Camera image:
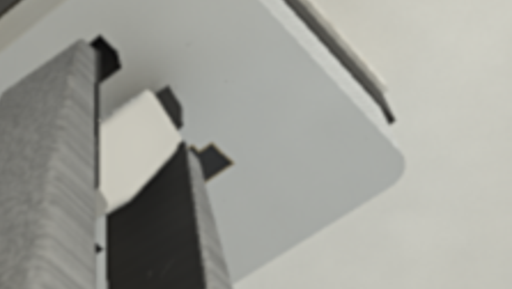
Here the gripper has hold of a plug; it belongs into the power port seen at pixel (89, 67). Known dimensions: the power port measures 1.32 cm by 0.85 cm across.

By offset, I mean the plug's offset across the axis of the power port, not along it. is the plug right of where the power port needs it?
yes
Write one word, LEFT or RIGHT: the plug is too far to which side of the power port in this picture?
RIGHT
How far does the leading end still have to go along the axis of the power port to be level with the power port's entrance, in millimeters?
2.3 mm
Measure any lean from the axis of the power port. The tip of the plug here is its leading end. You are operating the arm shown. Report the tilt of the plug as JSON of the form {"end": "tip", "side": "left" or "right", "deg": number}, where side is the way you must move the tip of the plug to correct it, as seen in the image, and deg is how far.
{"end": "tip", "side": "left", "deg": 19}
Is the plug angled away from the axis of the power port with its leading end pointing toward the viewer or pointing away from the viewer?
away
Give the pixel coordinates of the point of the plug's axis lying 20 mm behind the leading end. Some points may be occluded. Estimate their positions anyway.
x=121, y=146
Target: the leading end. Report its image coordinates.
x=153, y=118
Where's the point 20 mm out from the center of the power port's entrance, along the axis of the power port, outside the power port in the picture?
x=87, y=133
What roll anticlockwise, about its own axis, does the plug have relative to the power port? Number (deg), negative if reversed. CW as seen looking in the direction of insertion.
-3
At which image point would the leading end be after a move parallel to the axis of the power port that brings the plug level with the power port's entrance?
x=153, y=111
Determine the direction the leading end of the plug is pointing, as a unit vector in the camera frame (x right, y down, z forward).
[0.30, -0.09, 0.95]
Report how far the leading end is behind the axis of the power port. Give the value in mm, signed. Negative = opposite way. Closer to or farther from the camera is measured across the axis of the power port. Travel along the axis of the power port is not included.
+11.0
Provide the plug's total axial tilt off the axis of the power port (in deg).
30
